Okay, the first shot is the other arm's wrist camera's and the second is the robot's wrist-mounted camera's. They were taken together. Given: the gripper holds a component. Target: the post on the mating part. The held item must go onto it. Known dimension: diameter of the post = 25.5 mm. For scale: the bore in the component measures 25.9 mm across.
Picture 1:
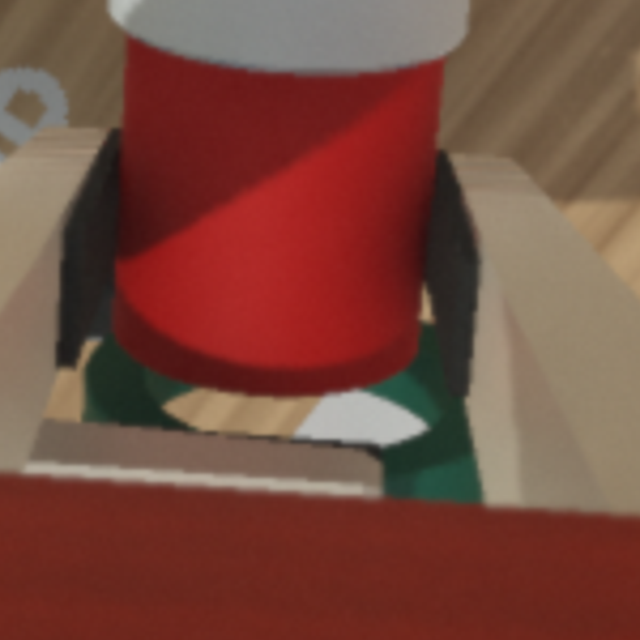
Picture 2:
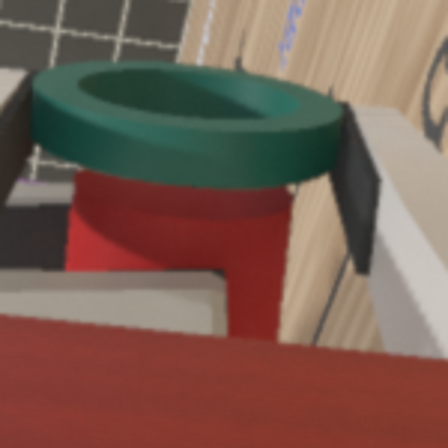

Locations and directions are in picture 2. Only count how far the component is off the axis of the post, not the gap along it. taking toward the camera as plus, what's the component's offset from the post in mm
-3.0 mm
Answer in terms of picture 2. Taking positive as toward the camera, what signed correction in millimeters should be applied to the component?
+3.0 mm
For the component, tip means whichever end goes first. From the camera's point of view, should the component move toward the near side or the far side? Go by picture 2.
Toward the near side.
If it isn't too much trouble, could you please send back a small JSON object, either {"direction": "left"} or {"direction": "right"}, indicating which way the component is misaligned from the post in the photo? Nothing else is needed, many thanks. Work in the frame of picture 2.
{"direction": "left"}
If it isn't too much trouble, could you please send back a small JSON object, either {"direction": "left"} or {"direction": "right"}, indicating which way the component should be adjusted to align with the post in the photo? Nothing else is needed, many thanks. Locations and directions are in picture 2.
{"direction": "right"}
